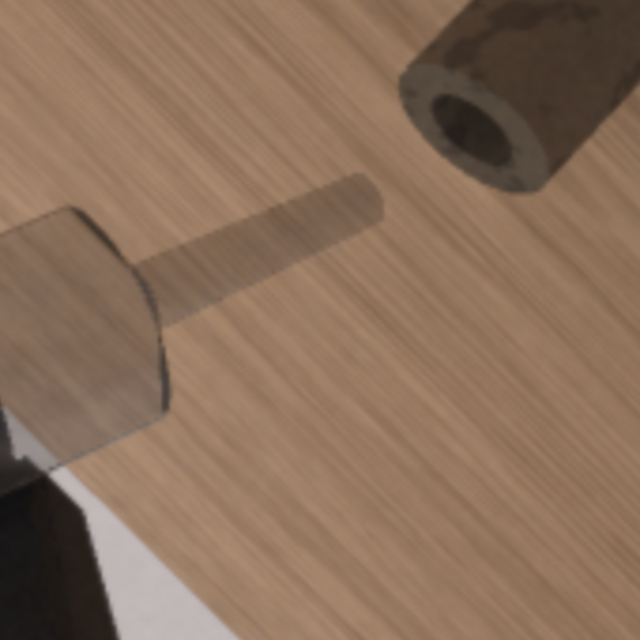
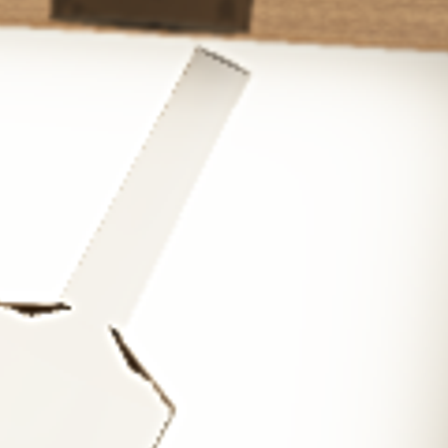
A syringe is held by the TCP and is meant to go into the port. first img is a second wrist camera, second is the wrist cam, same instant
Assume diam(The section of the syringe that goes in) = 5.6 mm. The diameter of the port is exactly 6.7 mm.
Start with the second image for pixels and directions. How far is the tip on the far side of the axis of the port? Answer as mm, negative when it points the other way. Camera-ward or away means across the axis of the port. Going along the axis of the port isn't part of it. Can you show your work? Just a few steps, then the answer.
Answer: The second image: tip at (224, 60), port at (148, 25)
The first image: tip at (366, 198), port at (471, 130)
Let g be the gap along the axis, d the offset away from the second image's camera, and s the offset to the right in the second image
s ≈ 5.2 mm
In the second image it looks 2.0 mm out along the axis: 1.0 g + 0.06 d = 2.0
In the first image it looks -2.3 mm across the axis (right is positive): -0.39 d + 0.92 s = -2.3
Solving: g = 0.9 mm, d = 18.2 mm
Final answer: 18.2
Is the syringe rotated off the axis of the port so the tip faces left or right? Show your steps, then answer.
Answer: Tip at (224, 60)
20 mm back along its center line: (96, 305)
If it were straight, that would be at (193, 333)
The difference has a component of 99.6 px left
At about 13.36 px/mm, that's 99.6 / 13.36 = 7.5 mm
Its back end leans asin(7.5 / 20) = 22° that way, so its tip points right
Final answer: right
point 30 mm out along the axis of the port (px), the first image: (176, 441)
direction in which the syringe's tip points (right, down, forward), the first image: [0.90, -0.39, 0.21]
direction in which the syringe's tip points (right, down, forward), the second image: [0.44, -0.87, -0.24]
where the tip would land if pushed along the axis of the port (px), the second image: (226, 46)
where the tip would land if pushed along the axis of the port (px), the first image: (374, 190)
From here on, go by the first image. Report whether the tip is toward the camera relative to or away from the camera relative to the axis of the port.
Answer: away
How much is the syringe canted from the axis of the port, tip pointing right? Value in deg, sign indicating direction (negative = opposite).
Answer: 20
